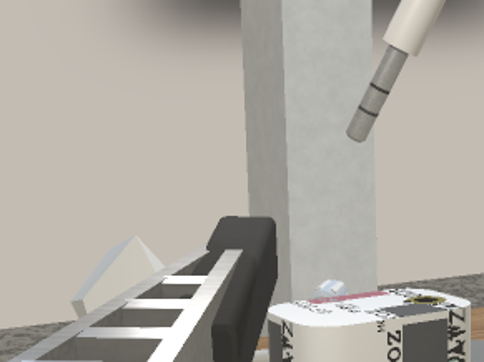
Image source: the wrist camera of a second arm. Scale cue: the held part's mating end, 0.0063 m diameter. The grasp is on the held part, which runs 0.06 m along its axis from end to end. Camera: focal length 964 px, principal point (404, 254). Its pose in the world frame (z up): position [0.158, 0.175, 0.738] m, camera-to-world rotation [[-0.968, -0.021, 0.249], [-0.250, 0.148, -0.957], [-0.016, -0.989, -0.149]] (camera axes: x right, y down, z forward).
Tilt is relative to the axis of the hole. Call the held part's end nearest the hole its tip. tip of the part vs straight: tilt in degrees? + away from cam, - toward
+10.7°

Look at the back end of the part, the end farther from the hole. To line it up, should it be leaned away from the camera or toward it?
Away

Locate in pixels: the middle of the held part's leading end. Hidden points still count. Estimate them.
(354, 138)

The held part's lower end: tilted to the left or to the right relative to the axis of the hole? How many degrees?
left, 27.8 deg

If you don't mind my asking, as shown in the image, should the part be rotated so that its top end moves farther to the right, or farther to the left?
Its top end should move 27.8° farther to the left.

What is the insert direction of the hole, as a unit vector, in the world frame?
[0.00, 0.00, -1.00]

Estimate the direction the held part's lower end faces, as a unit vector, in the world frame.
[0.49, -0.03, -0.87]

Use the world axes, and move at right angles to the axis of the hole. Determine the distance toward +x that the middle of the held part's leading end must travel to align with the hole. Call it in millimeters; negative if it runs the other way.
-27.2

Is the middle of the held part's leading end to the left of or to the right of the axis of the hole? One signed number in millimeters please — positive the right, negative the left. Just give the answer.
-19.5

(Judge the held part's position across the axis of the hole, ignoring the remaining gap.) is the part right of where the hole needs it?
no

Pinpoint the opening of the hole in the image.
(426, 299)

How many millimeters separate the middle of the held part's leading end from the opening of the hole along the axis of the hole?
42.8 mm

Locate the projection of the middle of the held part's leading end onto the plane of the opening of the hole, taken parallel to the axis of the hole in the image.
(357, 281)

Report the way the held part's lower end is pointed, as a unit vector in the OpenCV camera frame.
[-0.46, 0.84, 0.28]

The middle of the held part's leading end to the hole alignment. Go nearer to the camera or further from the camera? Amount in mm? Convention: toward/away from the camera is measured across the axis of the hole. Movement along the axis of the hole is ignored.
Unclear from this view: somewhere between 38.0 mm nearer and 28.0 mm nearer. I'd look again from closer, or from another side.

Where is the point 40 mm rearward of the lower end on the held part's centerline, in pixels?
(416, 15)

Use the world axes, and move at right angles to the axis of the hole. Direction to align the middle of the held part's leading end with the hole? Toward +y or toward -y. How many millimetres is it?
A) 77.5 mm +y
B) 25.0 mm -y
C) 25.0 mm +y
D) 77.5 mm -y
C

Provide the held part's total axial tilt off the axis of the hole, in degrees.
29.6 deg
